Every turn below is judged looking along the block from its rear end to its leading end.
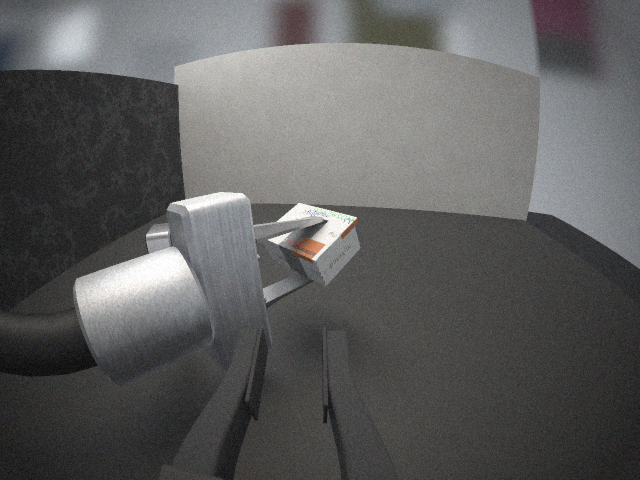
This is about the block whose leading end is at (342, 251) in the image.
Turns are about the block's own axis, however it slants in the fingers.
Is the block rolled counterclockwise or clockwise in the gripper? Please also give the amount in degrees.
clockwise, 24 degrees

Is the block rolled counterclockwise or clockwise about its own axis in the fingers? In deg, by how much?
clockwise, 24 degrees
